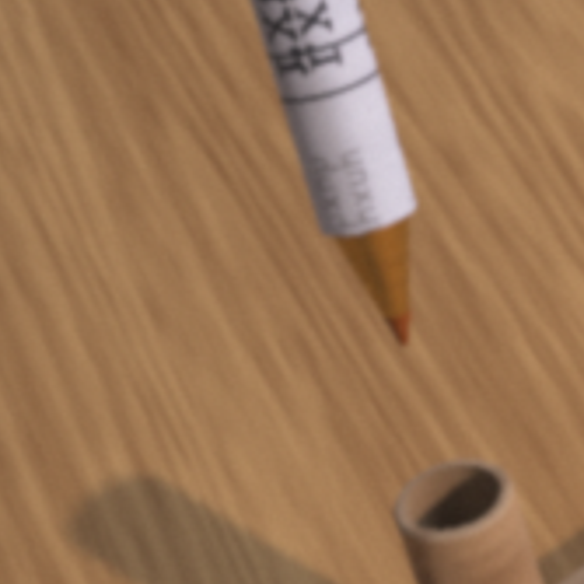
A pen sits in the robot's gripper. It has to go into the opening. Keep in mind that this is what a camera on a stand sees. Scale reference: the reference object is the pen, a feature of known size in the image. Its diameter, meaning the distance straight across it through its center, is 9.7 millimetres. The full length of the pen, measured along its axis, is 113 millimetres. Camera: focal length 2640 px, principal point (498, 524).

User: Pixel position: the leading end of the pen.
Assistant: (405, 343)
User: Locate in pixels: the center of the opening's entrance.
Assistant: (452, 497)
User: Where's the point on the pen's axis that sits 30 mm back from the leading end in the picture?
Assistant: (320, 55)
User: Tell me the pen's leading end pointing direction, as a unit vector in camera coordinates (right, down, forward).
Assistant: [0.26, 0.88, 0.39]
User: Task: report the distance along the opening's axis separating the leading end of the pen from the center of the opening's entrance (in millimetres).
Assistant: 20 mm
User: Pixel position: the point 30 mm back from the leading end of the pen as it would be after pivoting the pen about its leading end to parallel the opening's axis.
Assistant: (326, 87)
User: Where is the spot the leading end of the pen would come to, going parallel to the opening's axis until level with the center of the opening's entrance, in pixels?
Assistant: (452, 497)
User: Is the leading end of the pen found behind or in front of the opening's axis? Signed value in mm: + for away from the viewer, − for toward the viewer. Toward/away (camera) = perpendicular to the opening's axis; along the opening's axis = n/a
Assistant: 0
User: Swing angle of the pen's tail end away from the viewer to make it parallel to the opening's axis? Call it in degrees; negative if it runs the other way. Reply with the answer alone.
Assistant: -16
